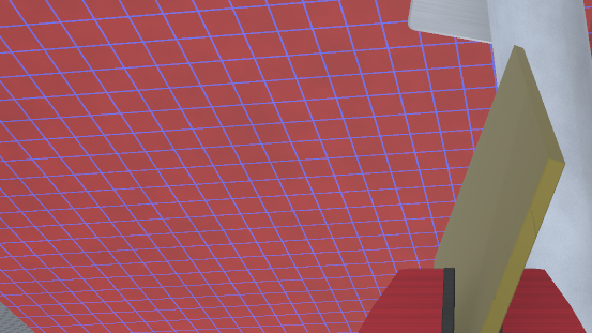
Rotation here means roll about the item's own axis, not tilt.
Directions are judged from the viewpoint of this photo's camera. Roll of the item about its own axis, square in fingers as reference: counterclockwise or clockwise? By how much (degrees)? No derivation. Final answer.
clockwise, 20 degrees
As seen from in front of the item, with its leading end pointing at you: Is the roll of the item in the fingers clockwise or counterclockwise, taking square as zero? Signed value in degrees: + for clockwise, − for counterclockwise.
-20
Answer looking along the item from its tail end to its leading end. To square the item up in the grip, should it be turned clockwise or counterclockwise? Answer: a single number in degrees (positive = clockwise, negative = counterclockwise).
-20
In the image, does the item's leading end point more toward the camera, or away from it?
away
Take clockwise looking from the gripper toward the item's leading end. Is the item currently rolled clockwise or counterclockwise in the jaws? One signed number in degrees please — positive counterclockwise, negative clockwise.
-20
